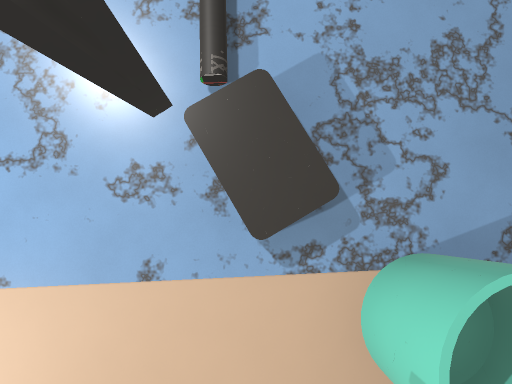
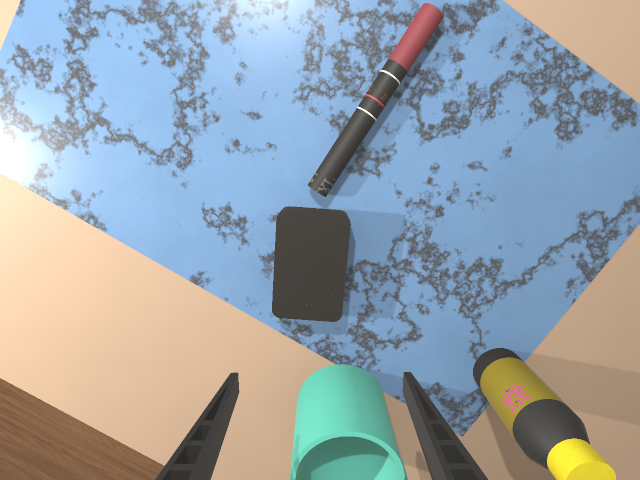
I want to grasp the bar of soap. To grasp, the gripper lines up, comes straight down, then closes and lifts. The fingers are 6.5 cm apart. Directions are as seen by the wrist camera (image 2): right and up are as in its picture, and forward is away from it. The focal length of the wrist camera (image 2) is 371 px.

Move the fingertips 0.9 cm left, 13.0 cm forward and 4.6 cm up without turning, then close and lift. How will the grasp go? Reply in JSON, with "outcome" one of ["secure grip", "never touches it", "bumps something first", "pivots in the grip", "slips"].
{"outcome": "secure grip"}

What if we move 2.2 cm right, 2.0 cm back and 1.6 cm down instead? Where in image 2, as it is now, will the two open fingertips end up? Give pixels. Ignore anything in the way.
[291, 450] and [481, 450]

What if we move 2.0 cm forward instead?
[248, 365] and [392, 364]

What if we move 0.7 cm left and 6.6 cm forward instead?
[251, 338] and [365, 338]

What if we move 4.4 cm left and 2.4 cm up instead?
[127, 322] and [291, 322]

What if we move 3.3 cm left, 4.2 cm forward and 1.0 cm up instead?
[191, 331] and [319, 331]

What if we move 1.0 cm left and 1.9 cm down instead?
[214, 429] and [378, 428]
